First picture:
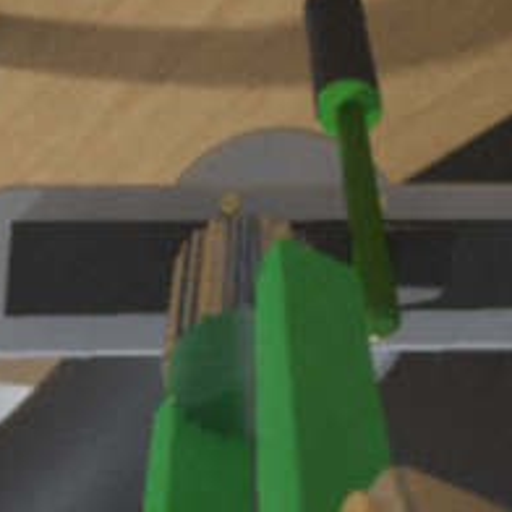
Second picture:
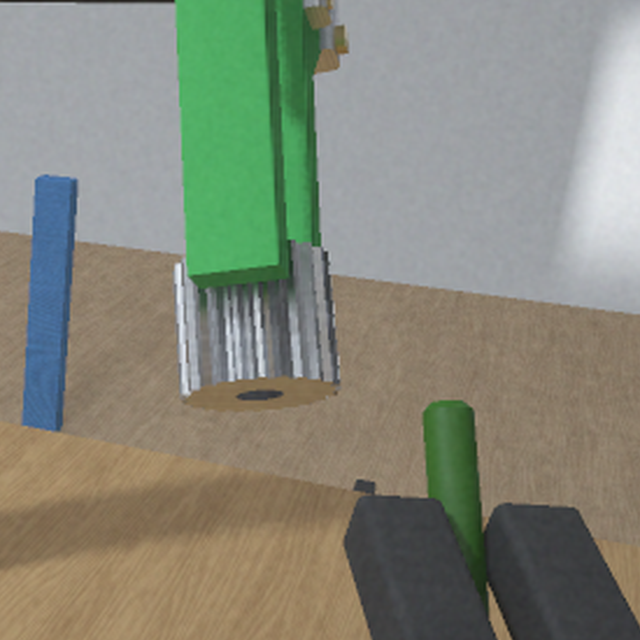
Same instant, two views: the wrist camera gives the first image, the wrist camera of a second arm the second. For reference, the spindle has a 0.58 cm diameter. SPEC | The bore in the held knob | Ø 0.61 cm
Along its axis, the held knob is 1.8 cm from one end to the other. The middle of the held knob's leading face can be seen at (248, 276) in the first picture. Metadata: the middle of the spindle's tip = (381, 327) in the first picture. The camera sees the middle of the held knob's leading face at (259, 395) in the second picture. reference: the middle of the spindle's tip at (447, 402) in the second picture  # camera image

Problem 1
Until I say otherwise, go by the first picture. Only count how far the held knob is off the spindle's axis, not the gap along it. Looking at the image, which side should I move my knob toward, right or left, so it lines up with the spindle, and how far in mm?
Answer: Right, 17.8 mm

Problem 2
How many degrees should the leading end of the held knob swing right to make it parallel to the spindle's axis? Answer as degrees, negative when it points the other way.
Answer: -1

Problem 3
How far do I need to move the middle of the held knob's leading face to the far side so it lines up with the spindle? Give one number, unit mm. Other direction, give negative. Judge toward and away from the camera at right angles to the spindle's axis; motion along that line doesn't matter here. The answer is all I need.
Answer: 13.4

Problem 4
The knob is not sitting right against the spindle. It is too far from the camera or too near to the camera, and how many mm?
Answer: Too near to the camera, by 13.4 mm.

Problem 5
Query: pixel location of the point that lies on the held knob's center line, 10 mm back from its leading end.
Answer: (246, 329)

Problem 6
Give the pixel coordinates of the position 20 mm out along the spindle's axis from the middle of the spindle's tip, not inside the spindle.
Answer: (399, 446)

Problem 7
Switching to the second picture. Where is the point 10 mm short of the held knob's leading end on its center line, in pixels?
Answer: (254, 320)

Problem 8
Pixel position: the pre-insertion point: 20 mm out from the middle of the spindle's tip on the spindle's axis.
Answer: (435, 242)

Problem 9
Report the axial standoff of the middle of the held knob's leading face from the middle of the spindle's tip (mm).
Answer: 2.9 mm

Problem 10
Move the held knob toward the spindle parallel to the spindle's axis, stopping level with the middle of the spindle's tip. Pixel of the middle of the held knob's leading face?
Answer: (260, 417)

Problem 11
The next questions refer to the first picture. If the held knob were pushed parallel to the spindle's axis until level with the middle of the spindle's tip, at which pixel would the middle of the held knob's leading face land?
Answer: (248, 261)

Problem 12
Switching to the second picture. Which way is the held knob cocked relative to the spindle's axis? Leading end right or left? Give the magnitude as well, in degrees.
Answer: right, 2 deg

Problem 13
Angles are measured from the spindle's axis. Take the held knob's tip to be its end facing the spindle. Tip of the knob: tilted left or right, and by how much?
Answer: Right by 2°
